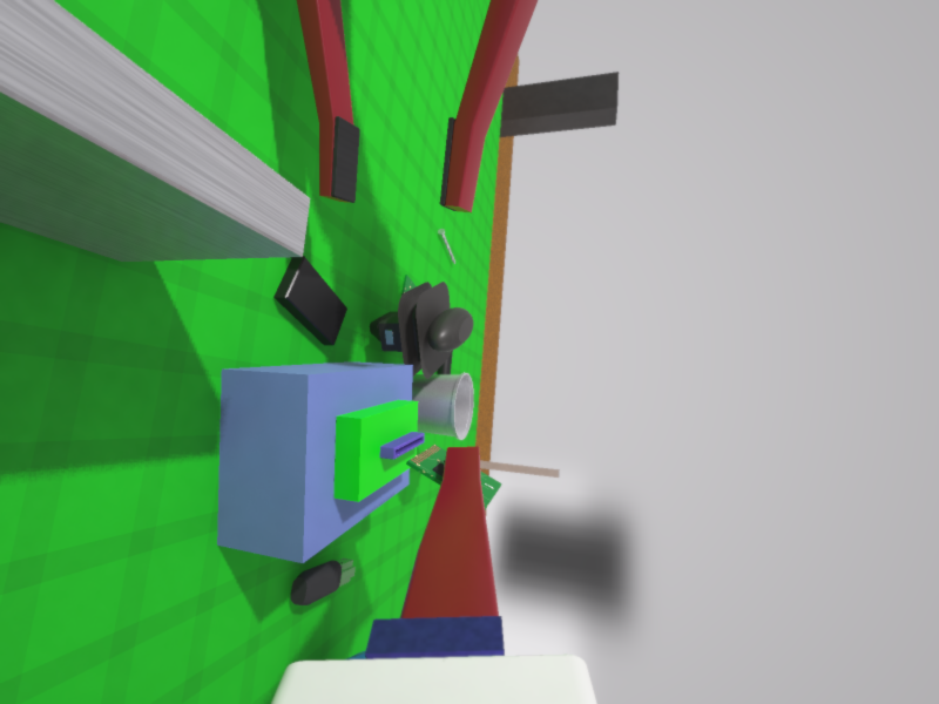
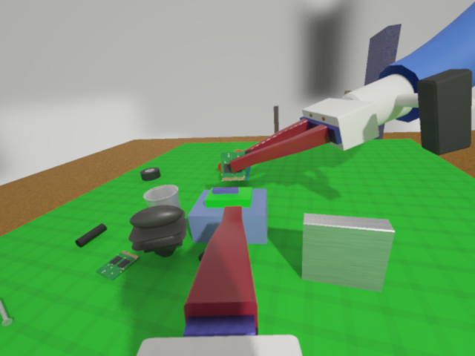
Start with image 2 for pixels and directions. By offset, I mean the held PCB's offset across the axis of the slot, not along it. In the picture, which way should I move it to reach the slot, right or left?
left

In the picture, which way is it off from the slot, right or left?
right

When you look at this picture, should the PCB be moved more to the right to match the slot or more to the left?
left

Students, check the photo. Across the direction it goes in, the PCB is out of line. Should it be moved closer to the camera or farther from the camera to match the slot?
Farther

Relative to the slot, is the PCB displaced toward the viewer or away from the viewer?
Toward the viewer

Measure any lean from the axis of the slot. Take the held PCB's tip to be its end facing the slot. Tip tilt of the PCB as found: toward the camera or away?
As found, the tip is tilted 23.3° toward the camera.

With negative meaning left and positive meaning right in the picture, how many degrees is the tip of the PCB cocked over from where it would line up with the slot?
-5.3°

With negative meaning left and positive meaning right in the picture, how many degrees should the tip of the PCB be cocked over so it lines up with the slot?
5.3°

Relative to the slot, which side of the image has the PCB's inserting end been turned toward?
Left
